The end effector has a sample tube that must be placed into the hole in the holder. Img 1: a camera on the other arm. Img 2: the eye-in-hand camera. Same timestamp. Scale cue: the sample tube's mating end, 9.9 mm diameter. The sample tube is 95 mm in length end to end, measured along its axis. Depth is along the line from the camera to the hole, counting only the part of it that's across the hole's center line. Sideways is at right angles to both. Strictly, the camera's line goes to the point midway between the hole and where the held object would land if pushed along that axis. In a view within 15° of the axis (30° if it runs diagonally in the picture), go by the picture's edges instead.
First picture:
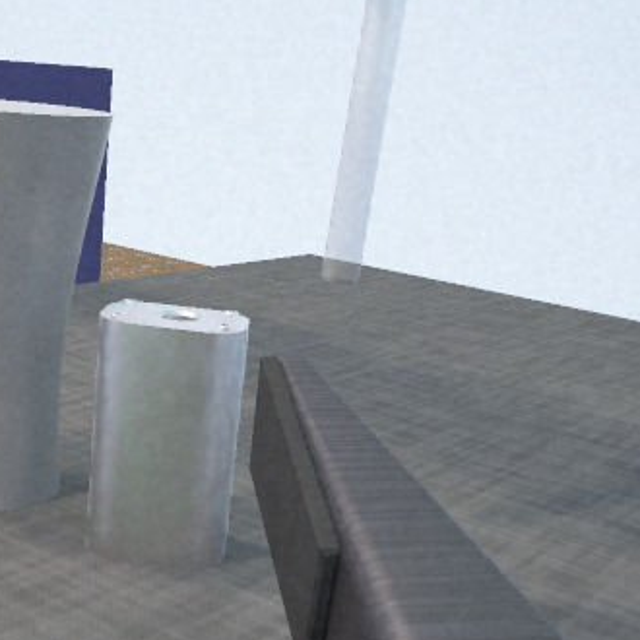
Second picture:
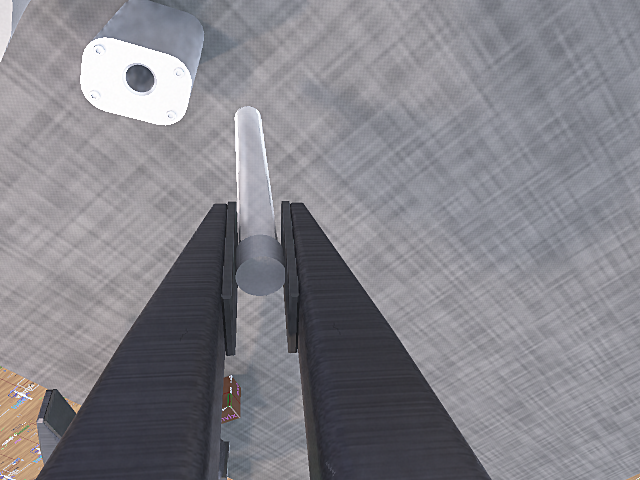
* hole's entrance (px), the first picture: [179, 315]
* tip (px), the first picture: [339, 281]
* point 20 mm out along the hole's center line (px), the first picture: [185, 242]
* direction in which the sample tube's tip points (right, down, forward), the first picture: [-0.12, 0.94, 0.31]
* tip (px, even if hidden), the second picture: [247, 117]
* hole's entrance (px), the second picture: [139, 79]
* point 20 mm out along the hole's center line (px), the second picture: [129, 99]
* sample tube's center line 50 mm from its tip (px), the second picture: [253, 182]
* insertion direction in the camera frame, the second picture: [-0.10, -0.58, 0.81]
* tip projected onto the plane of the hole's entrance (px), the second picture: [248, 104]
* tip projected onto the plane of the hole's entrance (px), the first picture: [332, 331]
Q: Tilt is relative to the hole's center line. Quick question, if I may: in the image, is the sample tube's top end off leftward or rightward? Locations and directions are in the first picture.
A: It is off 2° rightward.
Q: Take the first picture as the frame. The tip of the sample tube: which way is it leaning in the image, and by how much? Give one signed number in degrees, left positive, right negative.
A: 2°
